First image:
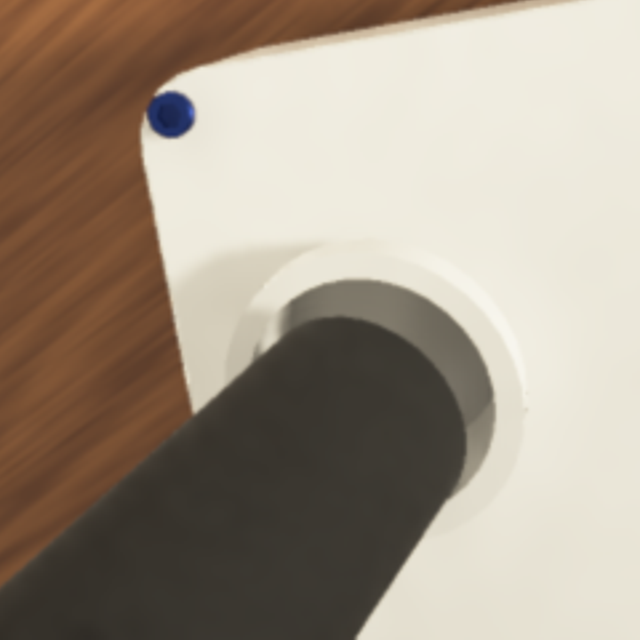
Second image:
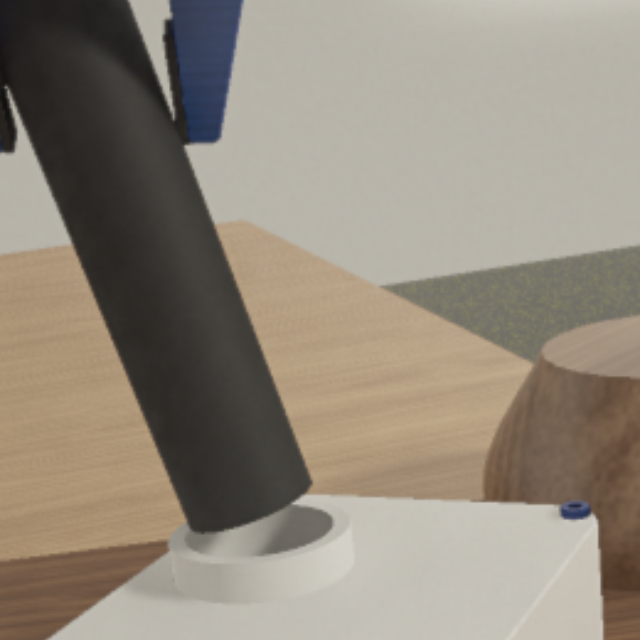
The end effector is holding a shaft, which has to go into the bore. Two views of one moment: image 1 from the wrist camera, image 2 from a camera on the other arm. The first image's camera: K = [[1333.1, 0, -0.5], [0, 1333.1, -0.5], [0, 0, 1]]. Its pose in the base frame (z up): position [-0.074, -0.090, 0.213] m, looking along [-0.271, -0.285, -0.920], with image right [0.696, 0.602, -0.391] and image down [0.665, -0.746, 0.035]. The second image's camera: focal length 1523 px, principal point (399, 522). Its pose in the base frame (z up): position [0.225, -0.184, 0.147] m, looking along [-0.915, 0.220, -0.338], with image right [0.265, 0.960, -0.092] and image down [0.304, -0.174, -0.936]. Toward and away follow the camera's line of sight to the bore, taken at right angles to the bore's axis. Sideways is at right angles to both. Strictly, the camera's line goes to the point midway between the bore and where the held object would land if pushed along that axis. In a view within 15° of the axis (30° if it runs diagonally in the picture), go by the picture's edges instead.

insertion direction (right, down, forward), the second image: [0.09, 0.94, 0.34]
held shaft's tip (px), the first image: (357, 420)
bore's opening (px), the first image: (368, 397)
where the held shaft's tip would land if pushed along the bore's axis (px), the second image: (254, 531)
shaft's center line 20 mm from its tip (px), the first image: (291, 496)
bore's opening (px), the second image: (259, 529)
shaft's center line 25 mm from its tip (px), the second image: (203, 385)
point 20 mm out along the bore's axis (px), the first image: (343, 454)
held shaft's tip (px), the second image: (250, 503)
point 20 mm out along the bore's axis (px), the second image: (246, 432)
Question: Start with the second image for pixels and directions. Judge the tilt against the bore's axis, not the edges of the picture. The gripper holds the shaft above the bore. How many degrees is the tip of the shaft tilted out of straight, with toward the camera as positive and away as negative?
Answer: +3°
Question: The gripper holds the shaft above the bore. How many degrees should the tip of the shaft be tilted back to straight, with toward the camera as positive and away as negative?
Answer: -3°
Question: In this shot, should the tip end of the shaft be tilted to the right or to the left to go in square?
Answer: It should be tilted to the left.
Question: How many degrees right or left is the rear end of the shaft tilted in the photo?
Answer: 14° left.
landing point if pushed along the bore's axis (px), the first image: (364, 405)
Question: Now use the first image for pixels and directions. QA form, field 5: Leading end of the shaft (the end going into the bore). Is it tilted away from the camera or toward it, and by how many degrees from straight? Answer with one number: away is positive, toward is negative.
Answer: -11°
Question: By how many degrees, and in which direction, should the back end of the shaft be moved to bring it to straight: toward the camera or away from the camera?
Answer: 11°, toward the camera
